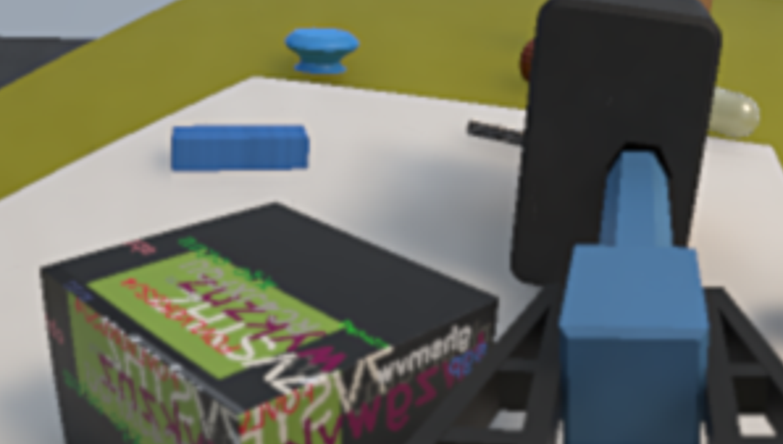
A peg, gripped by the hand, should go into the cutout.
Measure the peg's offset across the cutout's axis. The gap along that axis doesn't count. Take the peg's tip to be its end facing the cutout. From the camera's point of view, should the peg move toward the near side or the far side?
Toward the near side.
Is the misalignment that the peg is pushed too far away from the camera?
Yes
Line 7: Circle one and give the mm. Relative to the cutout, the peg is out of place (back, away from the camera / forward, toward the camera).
Back, away from the camera, 1 mm
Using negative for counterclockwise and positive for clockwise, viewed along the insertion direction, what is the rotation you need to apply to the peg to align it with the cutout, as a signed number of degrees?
+7°
